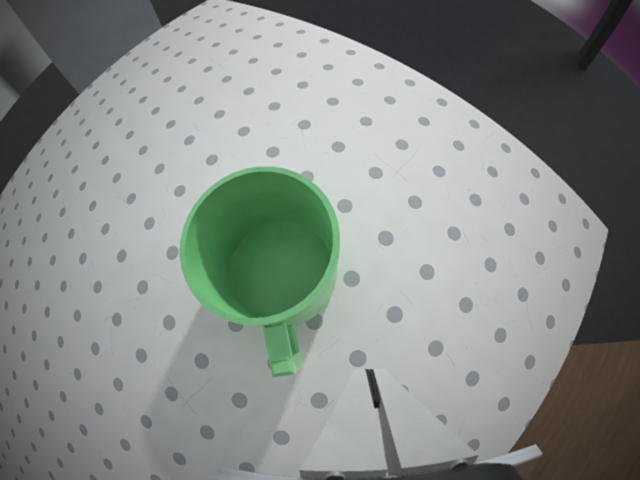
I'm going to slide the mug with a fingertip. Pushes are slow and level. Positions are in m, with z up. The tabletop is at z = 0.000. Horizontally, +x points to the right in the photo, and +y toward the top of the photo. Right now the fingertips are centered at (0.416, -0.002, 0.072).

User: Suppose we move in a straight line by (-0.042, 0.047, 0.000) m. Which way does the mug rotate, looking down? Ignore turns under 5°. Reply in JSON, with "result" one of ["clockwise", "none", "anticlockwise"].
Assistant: {"result": "none"}
